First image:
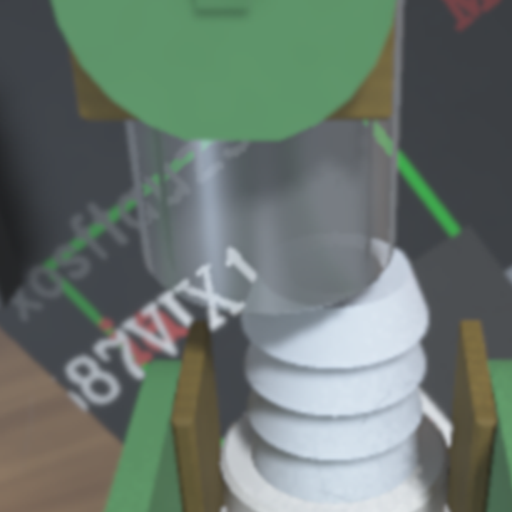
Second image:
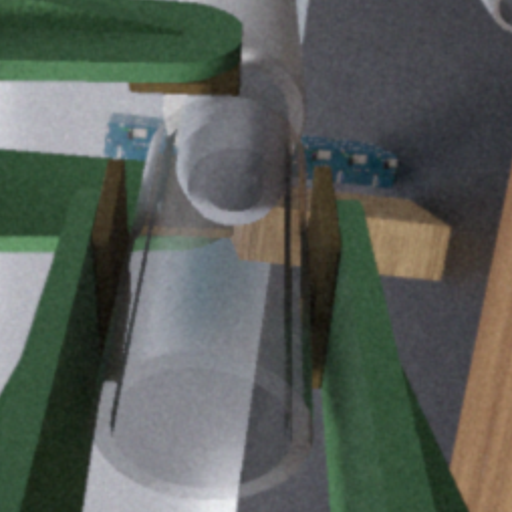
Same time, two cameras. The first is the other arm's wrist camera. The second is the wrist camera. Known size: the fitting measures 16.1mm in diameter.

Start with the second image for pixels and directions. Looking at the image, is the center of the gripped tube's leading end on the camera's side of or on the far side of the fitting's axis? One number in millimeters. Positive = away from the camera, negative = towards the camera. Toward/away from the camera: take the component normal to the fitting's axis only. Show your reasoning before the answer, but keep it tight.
The second image: leading end at [227, 165], fitting at [234, 187]
The first image: leading end at [269, 246], fitting at [334, 268]
Let g be the gap along the axis, d the offset away from the second image's camera, and s the offset to the right in the second image
s ≈ -1.0 mm
In the second image it looks -2.9 mm out along the axis: 0.57 g + 0.82 d + 0.01 s = -2.9
In the first image it looks 1.8 mm out along the axis: 0.87 g + 0.49 s = 1.8
Solving: g = 2.6 mm, d = -5.4 mm
Final answer: -5.4

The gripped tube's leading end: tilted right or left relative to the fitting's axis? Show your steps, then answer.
Leading end at [227, 165]
30 mm back along its center line: [211, 325]
If it were straight, that would be at [222, 325]
The difference has a component of 10.8 px left
At about 9.75 px/mm, that's 10.8 / 9.75 = 1.1 mm
Its tail end leans asin(1.1 / 30) = 2° that way, so its leading end points right
Final answer: Right

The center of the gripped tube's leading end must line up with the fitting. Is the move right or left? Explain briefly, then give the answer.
Leading end at [227, 165], fitting at [234, 187]
Gap along the axis ≈ 2.6 mm
Pushed straight on, it lands at [227, 154]
Its miss has a component of 7.6 px left
Scale that way ≈ 7.54 px/mm
Offset = 7.6 / 7.54 = 1.0 mm
Final answer: Right
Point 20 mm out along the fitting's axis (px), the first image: [333, 24]
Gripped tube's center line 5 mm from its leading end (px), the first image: [267, 190]
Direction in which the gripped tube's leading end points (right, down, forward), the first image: [0.00, 0.75, 0.66]
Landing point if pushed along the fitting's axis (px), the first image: [271, 275]

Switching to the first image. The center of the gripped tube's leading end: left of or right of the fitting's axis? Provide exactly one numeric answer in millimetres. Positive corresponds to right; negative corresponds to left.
-5.3

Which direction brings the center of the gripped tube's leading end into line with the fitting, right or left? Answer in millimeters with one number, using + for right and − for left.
5.3
